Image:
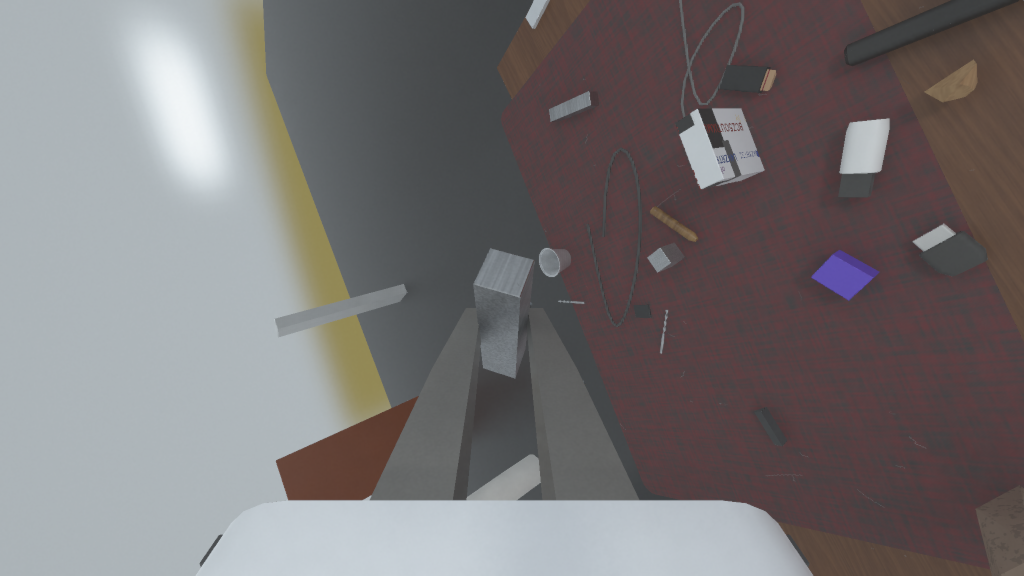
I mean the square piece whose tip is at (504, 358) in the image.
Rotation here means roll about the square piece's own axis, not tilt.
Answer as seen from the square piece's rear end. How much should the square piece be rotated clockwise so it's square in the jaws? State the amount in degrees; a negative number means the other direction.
-19.0
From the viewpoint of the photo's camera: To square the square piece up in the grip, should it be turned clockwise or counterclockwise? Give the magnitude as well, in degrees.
counterclockwise, 19.0°
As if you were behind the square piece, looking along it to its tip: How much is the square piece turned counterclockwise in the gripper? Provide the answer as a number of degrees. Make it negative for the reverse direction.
-19.0
